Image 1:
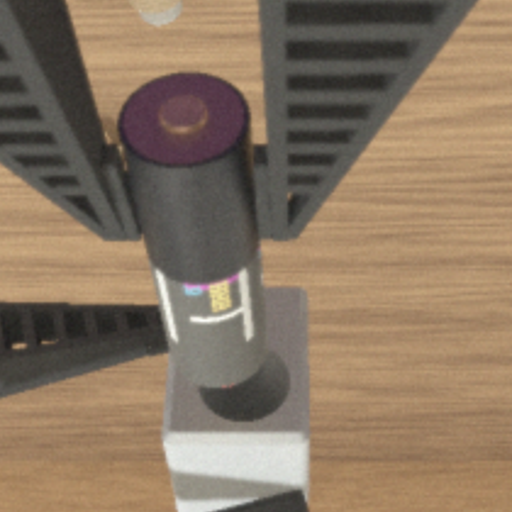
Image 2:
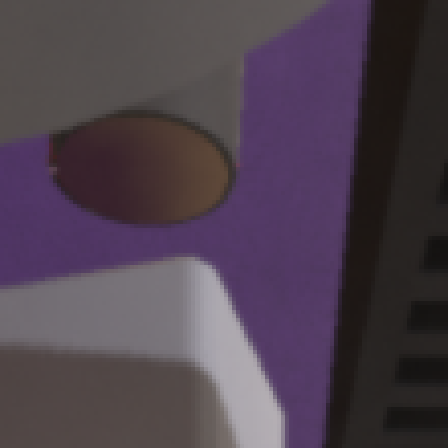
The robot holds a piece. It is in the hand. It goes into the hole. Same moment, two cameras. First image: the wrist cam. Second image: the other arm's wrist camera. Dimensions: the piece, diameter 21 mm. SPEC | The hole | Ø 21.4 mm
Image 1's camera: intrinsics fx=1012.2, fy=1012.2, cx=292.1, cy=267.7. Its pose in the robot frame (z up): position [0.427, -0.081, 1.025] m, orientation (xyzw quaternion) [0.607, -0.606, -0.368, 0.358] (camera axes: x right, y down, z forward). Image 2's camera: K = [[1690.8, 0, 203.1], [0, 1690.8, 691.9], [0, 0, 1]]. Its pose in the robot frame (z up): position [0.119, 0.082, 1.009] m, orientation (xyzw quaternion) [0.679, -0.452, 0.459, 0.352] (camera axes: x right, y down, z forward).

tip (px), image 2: [142, 173]
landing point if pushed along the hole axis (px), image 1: [224, 396]

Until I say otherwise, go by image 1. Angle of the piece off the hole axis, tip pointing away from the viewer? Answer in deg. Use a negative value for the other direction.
+4

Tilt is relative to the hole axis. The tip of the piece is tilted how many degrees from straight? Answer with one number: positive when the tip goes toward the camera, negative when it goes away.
-4°
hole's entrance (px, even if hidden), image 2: [117, 362]
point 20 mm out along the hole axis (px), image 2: [120, 209]
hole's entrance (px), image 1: [244, 381]
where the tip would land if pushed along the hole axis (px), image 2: [140, 335]
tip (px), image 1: [219, 345]
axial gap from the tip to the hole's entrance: 20.8 mm
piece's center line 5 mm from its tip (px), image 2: [145, 135]
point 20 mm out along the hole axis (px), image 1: [240, 332]

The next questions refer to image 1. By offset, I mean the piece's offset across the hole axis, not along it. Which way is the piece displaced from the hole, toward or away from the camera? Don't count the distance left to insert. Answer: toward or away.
toward

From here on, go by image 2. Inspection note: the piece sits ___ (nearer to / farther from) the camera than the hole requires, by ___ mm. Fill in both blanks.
Nearer to, 5.4 mm
